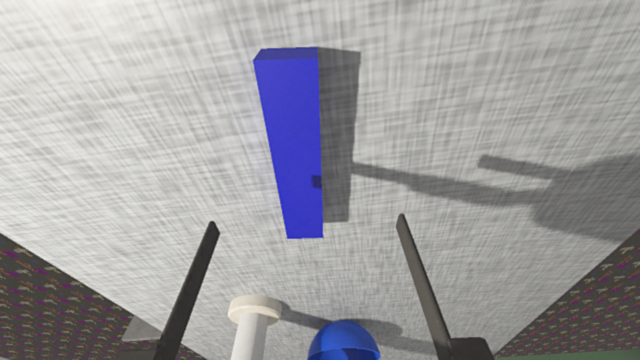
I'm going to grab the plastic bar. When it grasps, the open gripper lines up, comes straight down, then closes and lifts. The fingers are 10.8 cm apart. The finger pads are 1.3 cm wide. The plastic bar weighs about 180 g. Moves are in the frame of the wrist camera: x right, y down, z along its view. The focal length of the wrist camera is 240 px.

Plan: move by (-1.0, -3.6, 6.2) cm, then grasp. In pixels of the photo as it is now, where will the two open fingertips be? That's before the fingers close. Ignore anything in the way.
(237, 171) and (362, 166)

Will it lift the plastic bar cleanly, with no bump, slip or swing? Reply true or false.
true

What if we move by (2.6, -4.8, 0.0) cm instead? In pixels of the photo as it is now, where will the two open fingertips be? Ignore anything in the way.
(261, 148) and (440, 141)

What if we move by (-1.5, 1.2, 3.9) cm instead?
(220, 231) and (360, 226)

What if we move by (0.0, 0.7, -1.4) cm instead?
(207, 243) and (404, 236)

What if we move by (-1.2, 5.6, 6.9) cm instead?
(237, 274) and (357, 270)

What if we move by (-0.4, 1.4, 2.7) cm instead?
(228, 238) and (378, 232)

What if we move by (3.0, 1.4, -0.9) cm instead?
(264, 253) and (454, 246)
